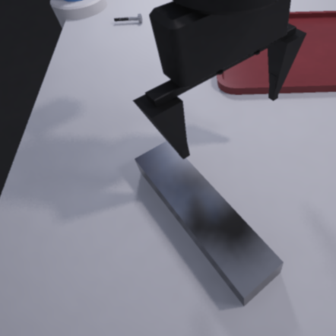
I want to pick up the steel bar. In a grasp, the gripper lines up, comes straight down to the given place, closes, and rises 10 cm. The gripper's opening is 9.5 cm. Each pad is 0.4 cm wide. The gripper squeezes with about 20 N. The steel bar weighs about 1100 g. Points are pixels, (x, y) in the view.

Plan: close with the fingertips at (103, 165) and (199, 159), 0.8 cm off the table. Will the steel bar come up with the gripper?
No.
